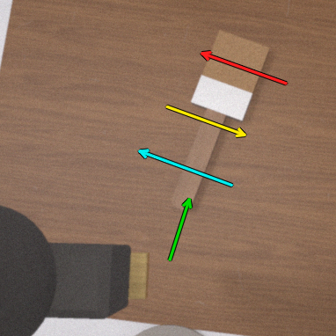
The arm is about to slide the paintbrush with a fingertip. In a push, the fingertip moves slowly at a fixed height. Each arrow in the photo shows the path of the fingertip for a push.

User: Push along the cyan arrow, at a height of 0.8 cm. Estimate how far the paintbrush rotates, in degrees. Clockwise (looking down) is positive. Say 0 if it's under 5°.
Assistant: 38
